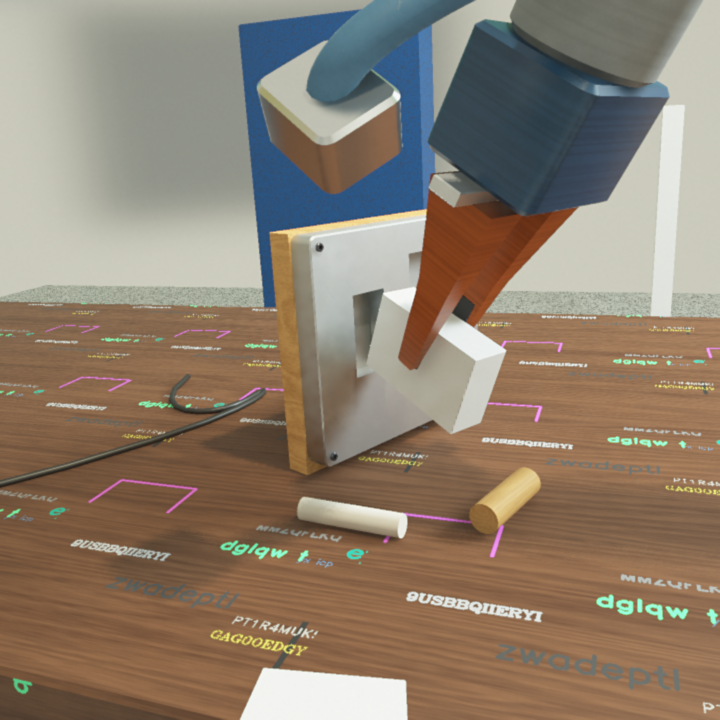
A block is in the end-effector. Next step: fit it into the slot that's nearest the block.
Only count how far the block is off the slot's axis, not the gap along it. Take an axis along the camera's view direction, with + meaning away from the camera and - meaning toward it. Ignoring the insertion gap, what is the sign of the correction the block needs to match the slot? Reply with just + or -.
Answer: +
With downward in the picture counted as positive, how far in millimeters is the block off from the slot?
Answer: -5 mm
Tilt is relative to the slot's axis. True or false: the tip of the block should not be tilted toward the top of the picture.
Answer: True
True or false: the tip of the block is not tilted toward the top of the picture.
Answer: False
